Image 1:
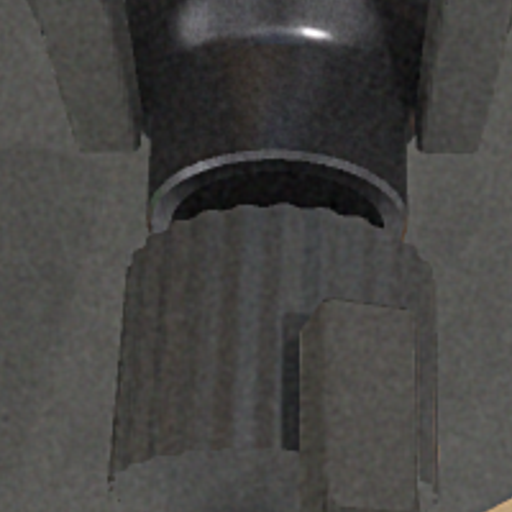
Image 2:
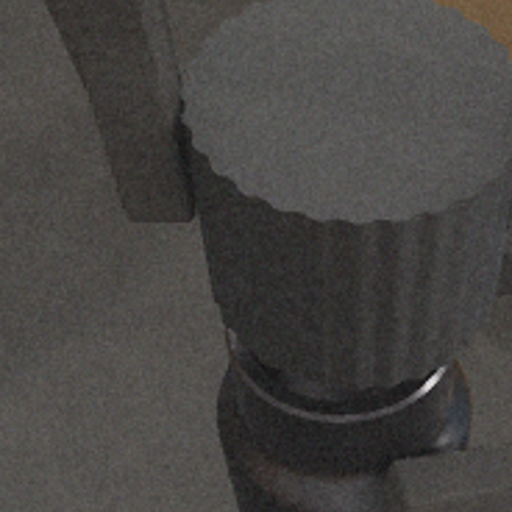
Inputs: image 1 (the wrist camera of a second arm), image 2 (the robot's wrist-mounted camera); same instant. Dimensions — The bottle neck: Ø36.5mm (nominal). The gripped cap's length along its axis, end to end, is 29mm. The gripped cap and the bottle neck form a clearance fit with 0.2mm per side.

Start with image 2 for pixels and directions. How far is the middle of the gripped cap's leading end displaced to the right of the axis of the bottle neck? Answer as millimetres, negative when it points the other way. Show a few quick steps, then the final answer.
Leading end at [354, 275], bottle neck at [341, 321]
Gap along the axis ≈ 10.1 mm
Pushed straight on, it lands at [355, 321]
Its miss has a component of 14.4 px to the right
Scale that way ≈ 6.42 px/mm
Offset = 14.4 / 6.42 = 2.2 mm
Answer: 2.2

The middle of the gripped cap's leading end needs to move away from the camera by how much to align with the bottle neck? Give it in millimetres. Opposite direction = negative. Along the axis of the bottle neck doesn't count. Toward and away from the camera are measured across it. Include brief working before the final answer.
Image 2: leading end at [354, 275], bottle neck at [341, 321]
Image 1: leading end at [281, 293], bottle neck at [277, 234]
Let g be the gap along the axis, d the offset away from image 2's camera, and s the offset to the right in image 2
s ≈ 2.2 mm
In image 2 it looks 6.3 mm out along the axis: 0.64 g + 0.77 d - 0.01 s = 6.3
In image 1 it looks 7.7 mm out along the axis: 0.87 g - 0.11 d - 0.49 s = 7.7
Solving: g = 10.1 mm, d = -0.2 mm
Answer: 0.2

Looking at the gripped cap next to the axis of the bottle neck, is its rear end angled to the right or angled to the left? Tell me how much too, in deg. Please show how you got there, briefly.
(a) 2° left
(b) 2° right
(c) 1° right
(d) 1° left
Leading end at [354, 275]
20 mm back along its center line: [355, 159]
If it were straight, that would be at [351, 162]
The difference has a component of 4.7 px to the right
At about 7.88 px/mm, that's 4.7 / 7.88 = 0.6 mm
Its rear end leans asin(0.6 / 20) = 2° that way, so its leading end points to the left
Answer: b

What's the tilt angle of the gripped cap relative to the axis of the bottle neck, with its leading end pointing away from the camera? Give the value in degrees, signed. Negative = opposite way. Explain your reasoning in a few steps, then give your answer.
If it were straight, the gripped cap would be seen about 42° from end-on
It's seen about 44° from end-on
Its rear end leans 44 - 42 = 2° further from the camera, so its leading end points nearer to the camera
Answer: -2
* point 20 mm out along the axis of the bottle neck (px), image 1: [275, 368]
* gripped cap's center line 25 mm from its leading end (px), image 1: [274, 470]
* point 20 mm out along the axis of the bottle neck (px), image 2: [336, 223]
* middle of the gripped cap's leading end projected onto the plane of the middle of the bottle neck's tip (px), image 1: [282, 226]

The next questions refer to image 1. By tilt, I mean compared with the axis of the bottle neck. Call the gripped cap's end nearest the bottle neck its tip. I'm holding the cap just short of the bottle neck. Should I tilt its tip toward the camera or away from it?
Toward the camera.

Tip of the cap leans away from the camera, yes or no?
Yes

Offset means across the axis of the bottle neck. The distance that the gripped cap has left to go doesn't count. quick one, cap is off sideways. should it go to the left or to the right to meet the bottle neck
to the left

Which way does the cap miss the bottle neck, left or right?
right

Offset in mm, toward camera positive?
2.2 mm

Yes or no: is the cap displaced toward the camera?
Yes
